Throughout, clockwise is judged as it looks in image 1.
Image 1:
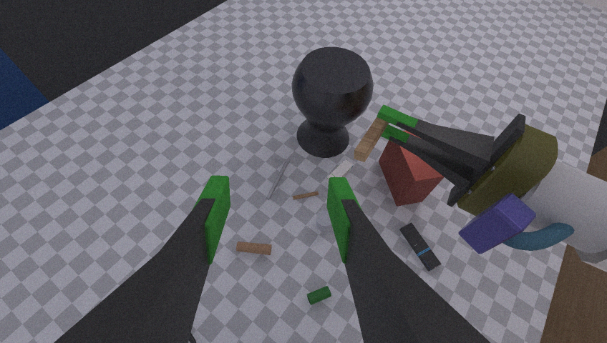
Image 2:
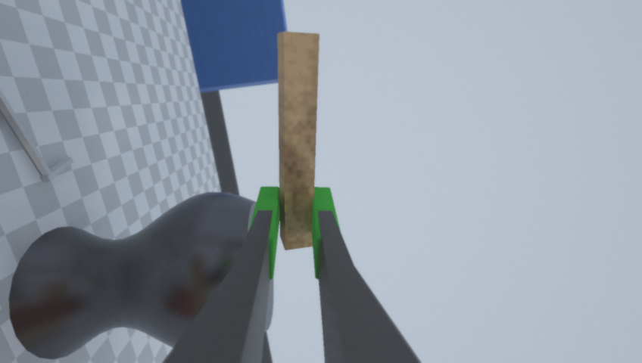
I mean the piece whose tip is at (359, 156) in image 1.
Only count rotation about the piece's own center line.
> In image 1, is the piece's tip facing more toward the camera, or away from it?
toward

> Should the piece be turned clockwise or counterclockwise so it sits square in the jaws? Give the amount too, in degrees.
clockwise, 13 degrees

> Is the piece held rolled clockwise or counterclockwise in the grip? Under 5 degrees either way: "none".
counterclockwise
